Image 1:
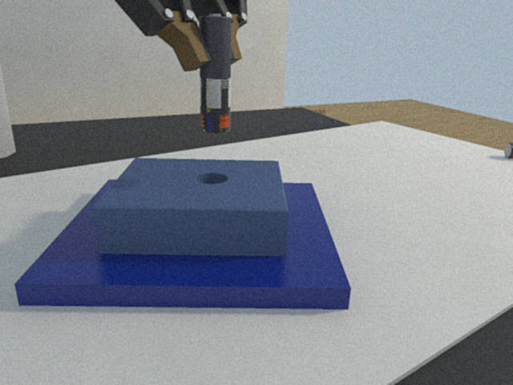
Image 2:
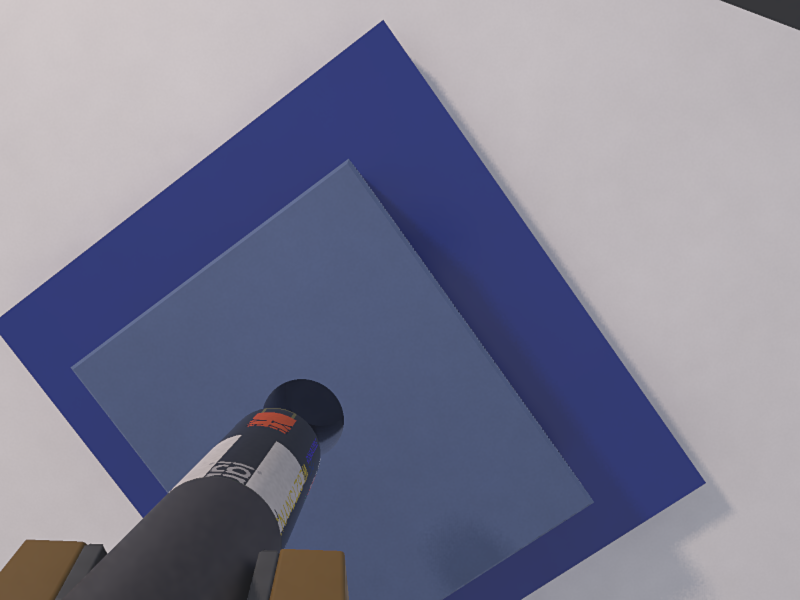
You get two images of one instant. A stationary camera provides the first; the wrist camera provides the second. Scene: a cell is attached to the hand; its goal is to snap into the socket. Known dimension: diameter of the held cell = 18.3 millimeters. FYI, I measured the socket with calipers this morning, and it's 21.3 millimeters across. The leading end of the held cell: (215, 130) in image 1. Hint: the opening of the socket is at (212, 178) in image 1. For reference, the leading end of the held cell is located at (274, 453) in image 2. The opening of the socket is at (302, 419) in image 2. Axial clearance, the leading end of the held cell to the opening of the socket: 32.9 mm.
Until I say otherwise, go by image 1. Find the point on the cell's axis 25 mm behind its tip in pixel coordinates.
(215, 88)

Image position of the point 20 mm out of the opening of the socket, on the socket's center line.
(211, 148)

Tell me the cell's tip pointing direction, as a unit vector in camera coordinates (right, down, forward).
[-0.04, 0.93, 0.37]

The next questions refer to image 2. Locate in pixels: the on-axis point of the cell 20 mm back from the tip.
(242, 500)

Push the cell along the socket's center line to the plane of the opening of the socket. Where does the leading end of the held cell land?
(307, 403)

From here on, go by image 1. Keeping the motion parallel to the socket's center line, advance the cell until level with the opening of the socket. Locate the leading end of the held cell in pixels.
(215, 180)

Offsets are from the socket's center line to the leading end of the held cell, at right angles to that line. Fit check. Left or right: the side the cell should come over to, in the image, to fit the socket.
Left

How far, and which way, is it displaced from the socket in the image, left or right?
2 mm right

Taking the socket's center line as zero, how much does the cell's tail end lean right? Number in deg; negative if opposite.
0

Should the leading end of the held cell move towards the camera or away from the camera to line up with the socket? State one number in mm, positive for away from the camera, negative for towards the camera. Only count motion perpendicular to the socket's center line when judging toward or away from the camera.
4

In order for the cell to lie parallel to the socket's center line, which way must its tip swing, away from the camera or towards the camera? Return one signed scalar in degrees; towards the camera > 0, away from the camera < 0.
0

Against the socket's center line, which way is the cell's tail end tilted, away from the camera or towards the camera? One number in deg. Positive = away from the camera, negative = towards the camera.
0

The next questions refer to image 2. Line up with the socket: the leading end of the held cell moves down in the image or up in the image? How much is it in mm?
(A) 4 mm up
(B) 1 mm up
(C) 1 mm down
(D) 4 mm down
D

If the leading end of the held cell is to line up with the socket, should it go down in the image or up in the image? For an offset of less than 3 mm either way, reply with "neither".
Down
